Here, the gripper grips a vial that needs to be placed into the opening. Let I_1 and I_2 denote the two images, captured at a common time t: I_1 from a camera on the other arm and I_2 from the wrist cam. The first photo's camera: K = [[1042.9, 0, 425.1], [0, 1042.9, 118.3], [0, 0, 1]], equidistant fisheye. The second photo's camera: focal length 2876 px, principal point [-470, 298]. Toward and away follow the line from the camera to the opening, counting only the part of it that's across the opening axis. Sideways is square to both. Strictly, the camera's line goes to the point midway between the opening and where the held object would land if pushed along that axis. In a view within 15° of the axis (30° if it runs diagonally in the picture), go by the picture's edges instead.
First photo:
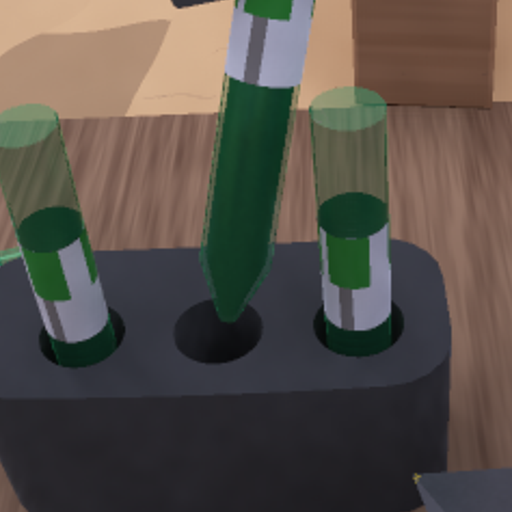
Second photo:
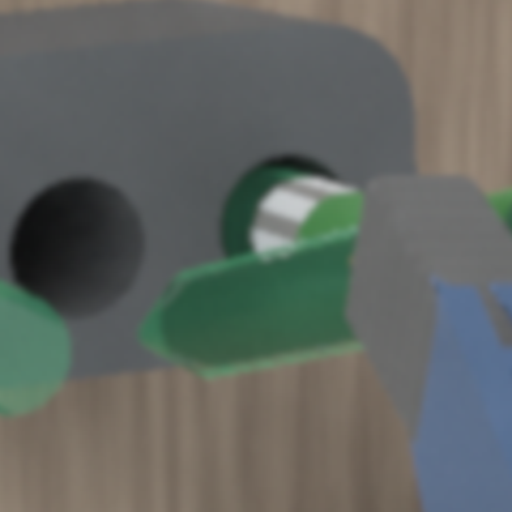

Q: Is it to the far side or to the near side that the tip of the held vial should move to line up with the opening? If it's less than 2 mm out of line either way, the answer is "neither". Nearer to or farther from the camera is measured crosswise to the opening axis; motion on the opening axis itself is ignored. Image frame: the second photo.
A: Near side
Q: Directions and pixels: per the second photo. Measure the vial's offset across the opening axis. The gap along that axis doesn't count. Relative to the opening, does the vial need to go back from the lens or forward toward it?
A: Forward toward the lens, 5.5 mm.
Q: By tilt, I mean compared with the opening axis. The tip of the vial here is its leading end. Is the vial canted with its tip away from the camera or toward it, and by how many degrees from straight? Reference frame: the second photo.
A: Tip toward the camera, 3°
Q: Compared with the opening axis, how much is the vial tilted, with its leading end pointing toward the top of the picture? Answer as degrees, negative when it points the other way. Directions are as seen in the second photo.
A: -21
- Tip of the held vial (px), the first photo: [227, 318]
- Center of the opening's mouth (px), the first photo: [217, 330]
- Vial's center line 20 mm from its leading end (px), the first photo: [247, 176]
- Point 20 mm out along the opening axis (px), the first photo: [198, 221]
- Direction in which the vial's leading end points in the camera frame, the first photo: [-0.19, 0.94, 0.29]
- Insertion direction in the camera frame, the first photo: [-0.01, 0.82, 0.58]
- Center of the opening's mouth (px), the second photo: [76, 248]
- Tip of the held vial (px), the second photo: [149, 334]
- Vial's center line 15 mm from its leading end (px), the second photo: [255, 311]
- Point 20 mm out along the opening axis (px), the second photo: [171, 288]
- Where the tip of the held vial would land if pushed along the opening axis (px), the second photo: [109, 315]
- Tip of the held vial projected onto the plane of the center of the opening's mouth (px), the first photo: [235, 363]
